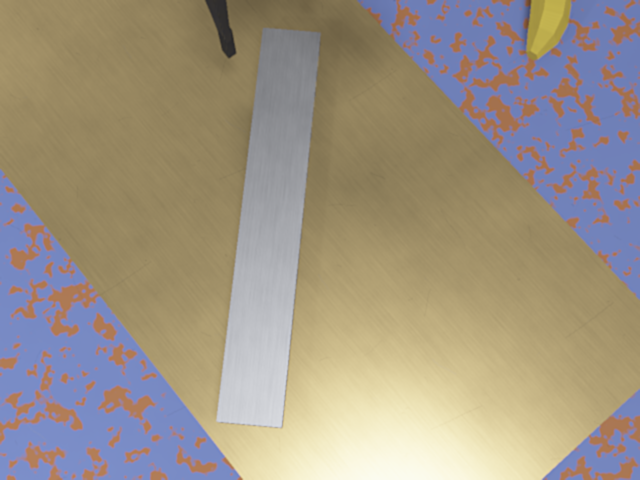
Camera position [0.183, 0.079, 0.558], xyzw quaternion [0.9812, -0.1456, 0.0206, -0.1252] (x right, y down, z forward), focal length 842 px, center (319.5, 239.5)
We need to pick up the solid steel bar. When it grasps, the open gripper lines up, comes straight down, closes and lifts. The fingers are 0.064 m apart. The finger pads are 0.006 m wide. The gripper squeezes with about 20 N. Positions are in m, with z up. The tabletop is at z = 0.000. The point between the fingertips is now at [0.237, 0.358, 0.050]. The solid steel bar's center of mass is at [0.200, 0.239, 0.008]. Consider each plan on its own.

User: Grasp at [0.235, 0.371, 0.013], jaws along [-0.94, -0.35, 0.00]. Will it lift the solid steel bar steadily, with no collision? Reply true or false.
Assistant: false

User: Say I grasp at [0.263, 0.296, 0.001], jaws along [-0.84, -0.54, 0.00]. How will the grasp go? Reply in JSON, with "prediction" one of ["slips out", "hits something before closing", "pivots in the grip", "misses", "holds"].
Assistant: {"prediction": "hits something before closing"}
